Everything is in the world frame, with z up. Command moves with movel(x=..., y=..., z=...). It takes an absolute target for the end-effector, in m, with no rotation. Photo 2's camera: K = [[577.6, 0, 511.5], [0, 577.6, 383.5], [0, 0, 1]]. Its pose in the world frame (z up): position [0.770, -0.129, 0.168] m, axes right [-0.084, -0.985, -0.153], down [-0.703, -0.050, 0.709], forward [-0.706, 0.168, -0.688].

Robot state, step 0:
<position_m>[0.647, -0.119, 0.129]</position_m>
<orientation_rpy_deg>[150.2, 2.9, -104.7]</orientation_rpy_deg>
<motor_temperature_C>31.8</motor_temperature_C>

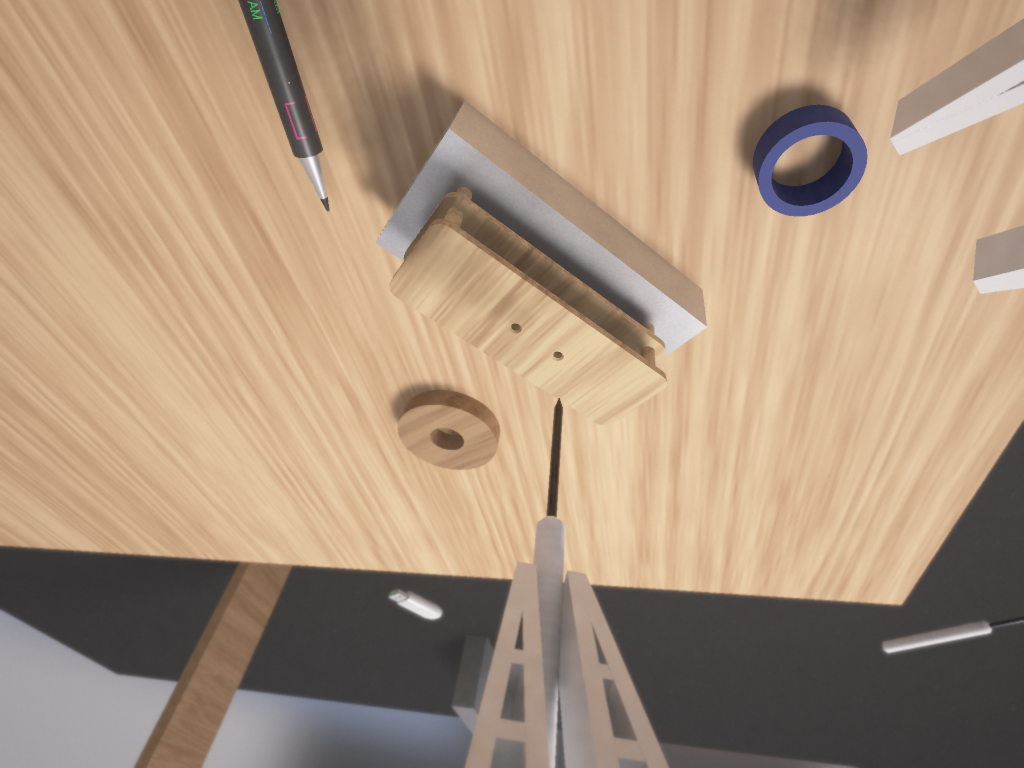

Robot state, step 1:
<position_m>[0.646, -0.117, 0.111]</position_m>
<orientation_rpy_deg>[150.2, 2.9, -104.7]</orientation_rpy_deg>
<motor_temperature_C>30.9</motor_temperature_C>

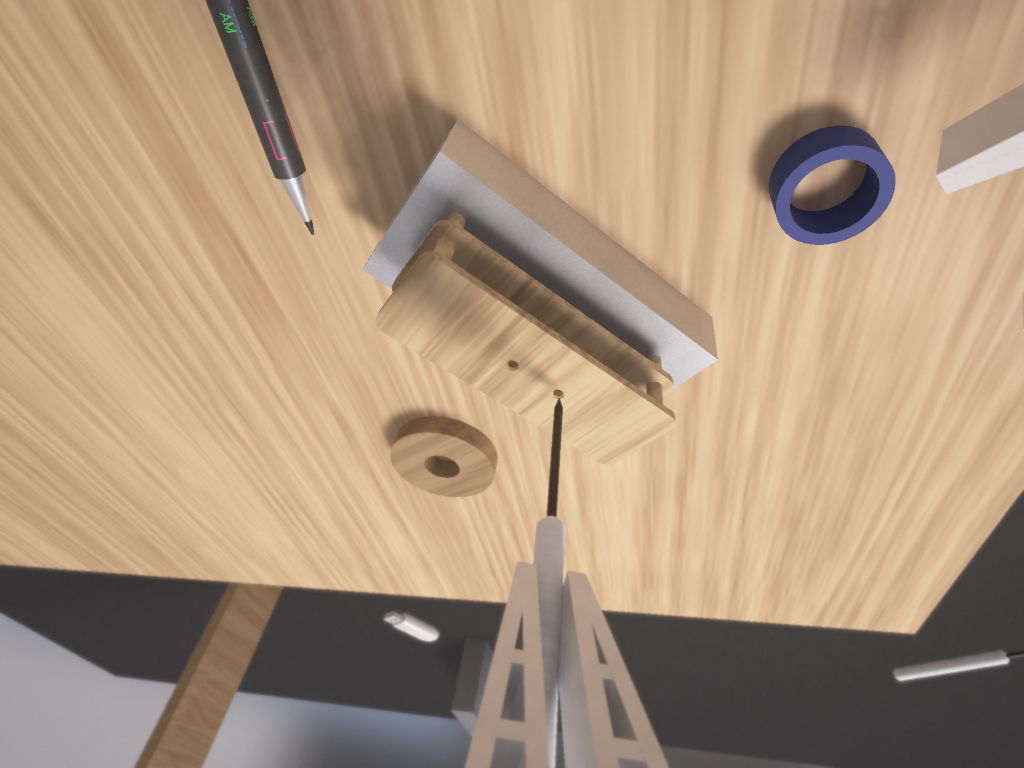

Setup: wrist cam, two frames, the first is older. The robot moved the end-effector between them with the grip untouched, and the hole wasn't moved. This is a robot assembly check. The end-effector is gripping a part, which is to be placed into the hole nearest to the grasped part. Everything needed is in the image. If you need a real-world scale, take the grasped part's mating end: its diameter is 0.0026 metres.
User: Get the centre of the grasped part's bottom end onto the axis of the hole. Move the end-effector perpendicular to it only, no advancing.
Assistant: movel(x=0.644, y=-0.116, z=0.111)

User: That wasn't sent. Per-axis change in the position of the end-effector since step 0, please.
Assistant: [-0.001, 0.002, -0.018]

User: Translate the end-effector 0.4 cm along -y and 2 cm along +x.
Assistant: movel(x=0.666, y=-0.121, z=0.111)

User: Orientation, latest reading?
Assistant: [150.2, 2.9, -104.7]
